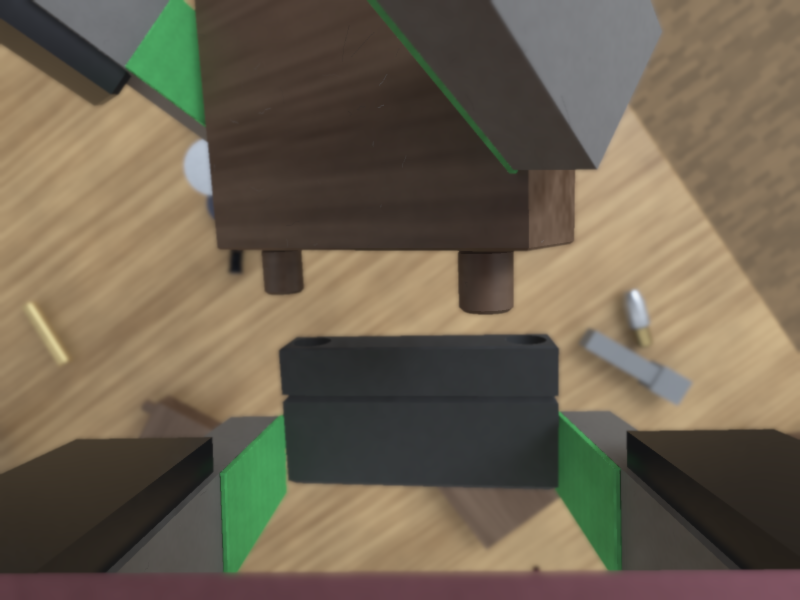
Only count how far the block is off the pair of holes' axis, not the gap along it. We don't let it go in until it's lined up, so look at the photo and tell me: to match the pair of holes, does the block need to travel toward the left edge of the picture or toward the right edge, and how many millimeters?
Toward the right edge, 8 mm

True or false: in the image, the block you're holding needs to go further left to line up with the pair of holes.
False

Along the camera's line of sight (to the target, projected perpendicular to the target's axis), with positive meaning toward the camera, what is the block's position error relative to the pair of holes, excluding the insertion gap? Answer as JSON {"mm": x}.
{"mm": 16}

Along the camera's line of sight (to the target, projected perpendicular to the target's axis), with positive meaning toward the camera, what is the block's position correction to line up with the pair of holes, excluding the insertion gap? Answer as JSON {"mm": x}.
{"mm": -16}
